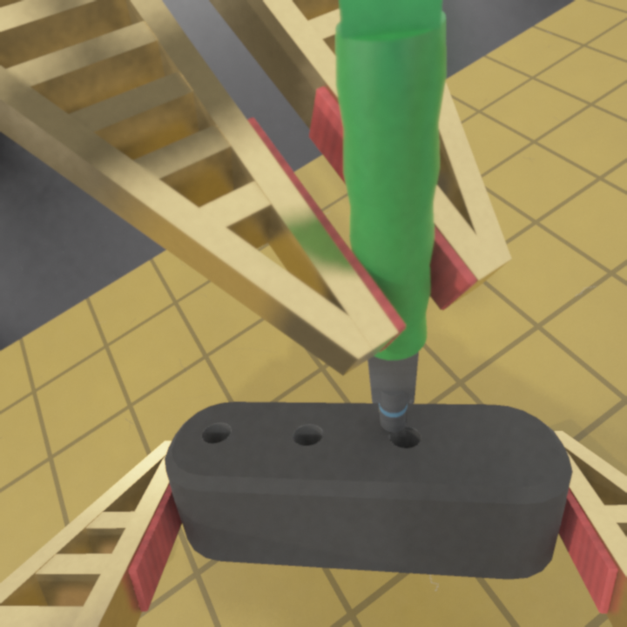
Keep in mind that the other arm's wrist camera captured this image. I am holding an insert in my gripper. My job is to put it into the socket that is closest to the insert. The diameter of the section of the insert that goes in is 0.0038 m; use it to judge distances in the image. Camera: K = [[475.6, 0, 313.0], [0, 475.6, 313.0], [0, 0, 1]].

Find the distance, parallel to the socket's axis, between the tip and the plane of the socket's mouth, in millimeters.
0.7 mm

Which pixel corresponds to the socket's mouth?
(405, 436)

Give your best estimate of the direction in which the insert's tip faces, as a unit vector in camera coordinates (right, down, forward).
[0.13, 0.68, 0.72]

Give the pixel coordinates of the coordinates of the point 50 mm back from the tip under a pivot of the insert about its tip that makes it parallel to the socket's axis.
(389, 16)

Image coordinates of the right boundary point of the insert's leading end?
(406, 421)

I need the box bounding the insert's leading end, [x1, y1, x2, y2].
[380, 409, 406, 432]

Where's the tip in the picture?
(393, 421)

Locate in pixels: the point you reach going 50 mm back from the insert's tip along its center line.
(389, 45)

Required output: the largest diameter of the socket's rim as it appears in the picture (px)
31 px

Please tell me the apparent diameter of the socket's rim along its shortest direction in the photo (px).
21 px

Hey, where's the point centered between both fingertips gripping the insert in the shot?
(425, 318)

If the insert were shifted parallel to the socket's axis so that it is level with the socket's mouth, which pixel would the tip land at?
(393, 424)

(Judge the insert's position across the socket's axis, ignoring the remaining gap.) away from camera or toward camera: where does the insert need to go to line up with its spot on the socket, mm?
toward camera, 2.4 mm

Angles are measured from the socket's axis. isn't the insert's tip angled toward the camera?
no

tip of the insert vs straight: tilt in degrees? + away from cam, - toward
+19°

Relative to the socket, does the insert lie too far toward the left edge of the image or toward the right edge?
It lies too far toward the left edge.

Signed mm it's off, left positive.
1.7 mm

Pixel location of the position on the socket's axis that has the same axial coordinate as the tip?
(405, 432)
